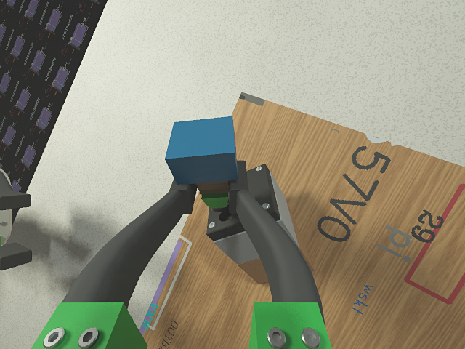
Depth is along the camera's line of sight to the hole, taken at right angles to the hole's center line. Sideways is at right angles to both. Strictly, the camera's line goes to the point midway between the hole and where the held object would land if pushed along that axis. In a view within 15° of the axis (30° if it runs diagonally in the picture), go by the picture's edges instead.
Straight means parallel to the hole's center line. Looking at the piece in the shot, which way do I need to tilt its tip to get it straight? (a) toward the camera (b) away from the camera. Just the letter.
a
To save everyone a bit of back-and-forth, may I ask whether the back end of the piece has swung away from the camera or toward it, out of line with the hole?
Toward
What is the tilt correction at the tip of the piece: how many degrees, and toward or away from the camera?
21° toward the camera
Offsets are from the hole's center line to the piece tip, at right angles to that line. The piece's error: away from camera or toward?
Away from the camera.
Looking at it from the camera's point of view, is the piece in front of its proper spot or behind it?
behind
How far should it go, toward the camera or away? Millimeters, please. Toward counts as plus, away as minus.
+4.0 mm
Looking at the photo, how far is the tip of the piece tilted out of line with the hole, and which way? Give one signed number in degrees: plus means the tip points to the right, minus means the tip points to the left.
-14°
